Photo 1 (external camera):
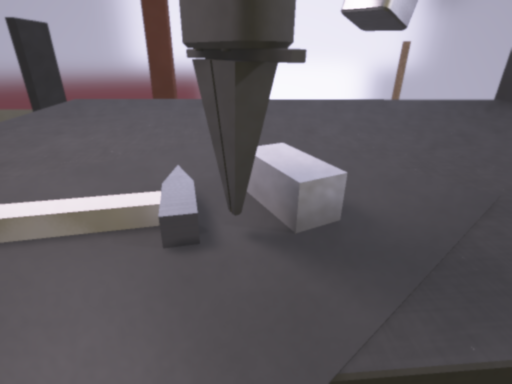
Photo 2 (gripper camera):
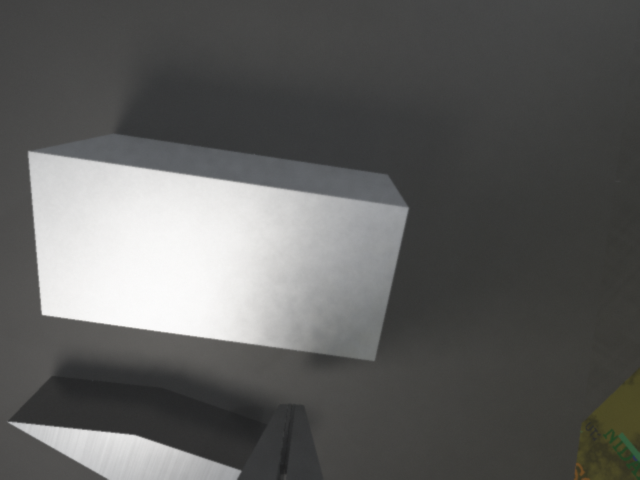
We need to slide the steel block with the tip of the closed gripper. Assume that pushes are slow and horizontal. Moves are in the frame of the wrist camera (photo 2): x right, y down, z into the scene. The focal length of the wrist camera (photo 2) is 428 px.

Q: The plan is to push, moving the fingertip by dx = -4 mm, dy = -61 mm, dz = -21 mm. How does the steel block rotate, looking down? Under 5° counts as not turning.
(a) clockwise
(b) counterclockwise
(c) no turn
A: b
